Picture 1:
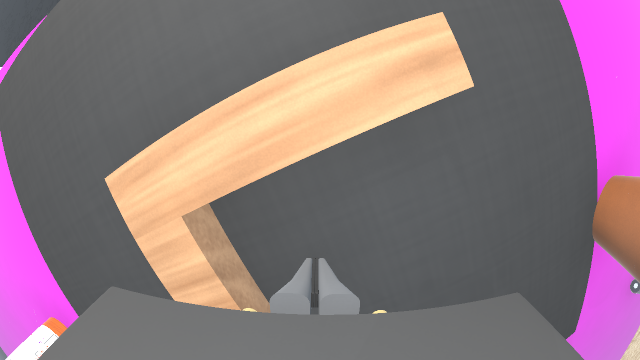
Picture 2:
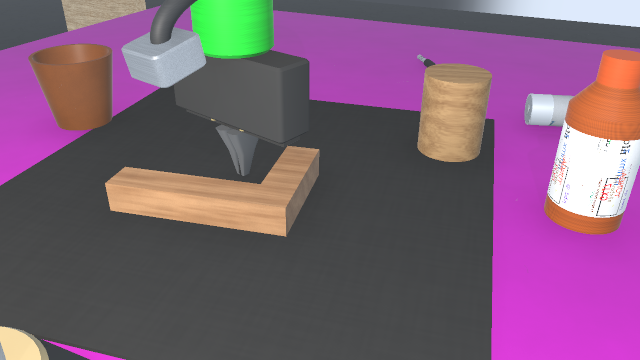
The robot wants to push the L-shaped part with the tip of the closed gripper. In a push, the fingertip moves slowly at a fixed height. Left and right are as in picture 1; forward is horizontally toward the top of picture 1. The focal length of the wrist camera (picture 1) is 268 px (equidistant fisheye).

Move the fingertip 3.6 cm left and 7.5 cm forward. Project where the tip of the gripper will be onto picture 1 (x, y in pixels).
[224, 91]

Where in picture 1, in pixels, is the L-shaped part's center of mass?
[246, 188]

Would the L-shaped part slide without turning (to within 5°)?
No.

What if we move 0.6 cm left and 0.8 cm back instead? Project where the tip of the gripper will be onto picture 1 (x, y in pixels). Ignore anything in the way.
[302, 279]
